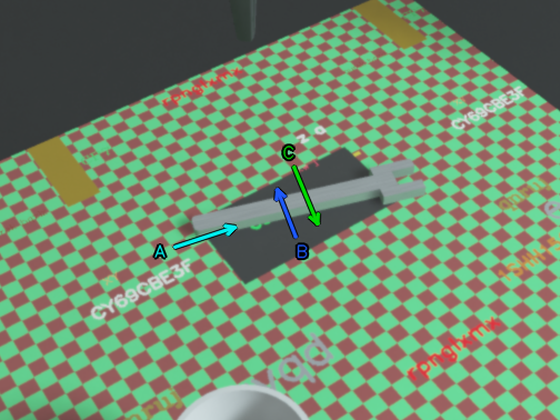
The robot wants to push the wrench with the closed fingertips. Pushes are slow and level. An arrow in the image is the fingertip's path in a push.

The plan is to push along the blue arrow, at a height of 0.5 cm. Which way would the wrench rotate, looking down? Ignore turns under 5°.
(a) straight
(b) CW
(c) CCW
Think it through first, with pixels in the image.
The push goes from [295, 236] to [277, 189].
In the image, it goes mostly up.
The center of mass is at [318, 199].
The push's line passes left of the center of mass.
Pushing up, left of the center of mass, turns it clockwise.
Answer: b
